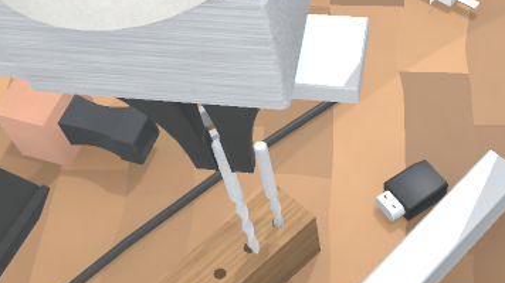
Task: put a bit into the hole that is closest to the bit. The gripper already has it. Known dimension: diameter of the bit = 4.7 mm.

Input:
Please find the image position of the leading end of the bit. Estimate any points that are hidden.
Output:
(254, 249)
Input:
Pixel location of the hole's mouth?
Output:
(249, 247)
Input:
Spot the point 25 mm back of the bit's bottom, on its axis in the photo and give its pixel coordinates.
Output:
(242, 215)
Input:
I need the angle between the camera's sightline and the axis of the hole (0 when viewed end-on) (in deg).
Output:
32
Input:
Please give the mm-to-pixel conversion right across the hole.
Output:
2.5
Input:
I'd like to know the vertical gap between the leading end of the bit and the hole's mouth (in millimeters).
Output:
0.7
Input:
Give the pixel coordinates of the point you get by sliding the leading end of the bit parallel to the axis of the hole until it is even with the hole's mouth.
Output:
(255, 250)
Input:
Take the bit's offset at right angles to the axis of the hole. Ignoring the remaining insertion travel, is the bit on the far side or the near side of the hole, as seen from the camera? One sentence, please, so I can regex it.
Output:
It is on the near side.
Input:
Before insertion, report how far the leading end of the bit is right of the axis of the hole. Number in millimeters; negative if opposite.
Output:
1.7
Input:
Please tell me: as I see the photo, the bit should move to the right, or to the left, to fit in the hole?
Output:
To the left
